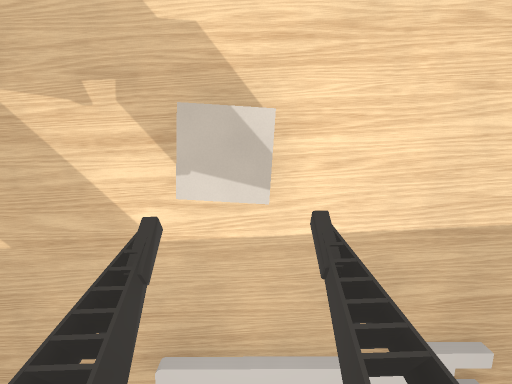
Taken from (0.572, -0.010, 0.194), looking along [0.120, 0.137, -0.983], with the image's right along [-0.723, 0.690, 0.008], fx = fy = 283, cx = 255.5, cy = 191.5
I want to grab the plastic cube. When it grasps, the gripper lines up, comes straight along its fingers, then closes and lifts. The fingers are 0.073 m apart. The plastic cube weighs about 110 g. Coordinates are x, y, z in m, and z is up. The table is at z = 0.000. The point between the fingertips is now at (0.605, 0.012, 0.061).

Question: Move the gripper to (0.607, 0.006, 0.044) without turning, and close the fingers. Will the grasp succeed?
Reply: No.

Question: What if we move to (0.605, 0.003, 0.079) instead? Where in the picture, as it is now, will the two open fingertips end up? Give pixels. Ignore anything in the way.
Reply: (132, 220) and (305, 214)

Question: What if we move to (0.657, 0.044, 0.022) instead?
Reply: (162, 292) and (272, 288)

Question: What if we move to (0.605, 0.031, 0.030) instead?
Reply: (200, 229) and (320, 224)

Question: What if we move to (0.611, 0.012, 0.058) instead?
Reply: (154, 229) and (299, 224)
